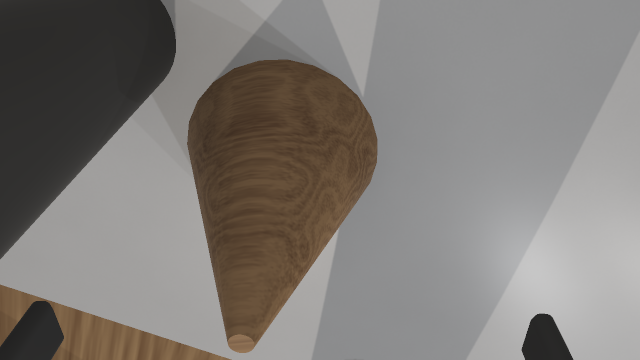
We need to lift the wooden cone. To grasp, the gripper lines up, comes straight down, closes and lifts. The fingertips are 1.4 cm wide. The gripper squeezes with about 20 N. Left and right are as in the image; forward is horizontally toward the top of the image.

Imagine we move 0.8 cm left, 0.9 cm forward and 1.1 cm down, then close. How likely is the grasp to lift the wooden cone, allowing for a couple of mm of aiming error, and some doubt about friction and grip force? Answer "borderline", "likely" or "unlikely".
likely
